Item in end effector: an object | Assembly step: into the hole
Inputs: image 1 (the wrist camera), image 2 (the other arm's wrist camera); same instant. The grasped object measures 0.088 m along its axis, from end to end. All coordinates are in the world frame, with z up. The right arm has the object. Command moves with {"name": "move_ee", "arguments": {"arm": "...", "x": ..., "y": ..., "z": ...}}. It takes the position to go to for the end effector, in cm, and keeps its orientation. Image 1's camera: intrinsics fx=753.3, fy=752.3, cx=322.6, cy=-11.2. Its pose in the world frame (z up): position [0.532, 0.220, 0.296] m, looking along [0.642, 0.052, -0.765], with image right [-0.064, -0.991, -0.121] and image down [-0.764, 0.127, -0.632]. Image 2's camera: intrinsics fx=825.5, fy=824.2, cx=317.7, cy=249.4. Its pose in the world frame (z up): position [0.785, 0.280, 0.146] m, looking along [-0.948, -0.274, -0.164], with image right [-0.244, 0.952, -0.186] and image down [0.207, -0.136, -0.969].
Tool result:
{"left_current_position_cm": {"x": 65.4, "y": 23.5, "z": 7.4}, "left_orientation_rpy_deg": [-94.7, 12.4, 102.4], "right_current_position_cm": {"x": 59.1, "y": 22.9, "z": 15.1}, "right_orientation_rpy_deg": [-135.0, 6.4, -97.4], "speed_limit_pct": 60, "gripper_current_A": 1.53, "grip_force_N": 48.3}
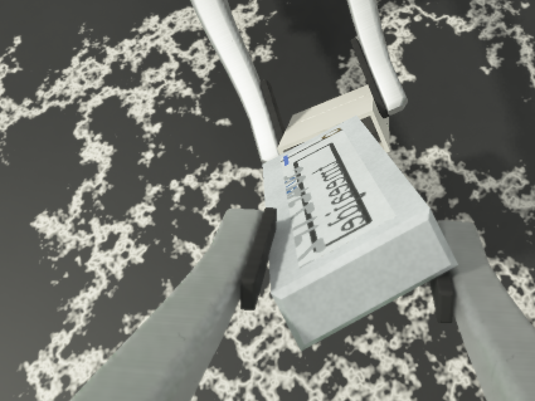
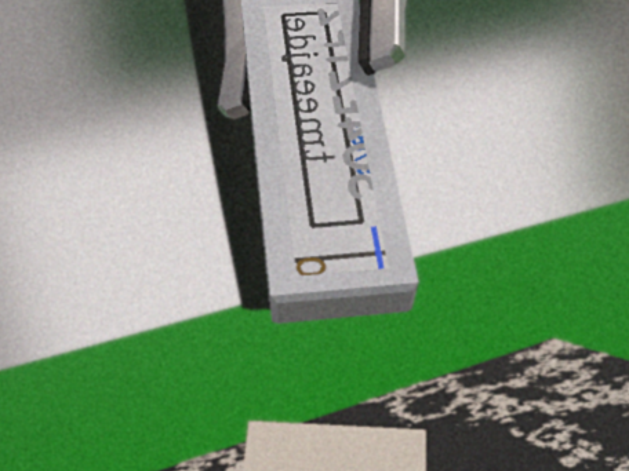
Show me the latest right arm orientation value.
[-135.0, 6.4, -97.4]
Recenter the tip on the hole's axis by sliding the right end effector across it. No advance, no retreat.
{"name": "move_ee", "arguments": {"arm": "right", "x": 58.7, "y": 22.7, "z": 14.7}}
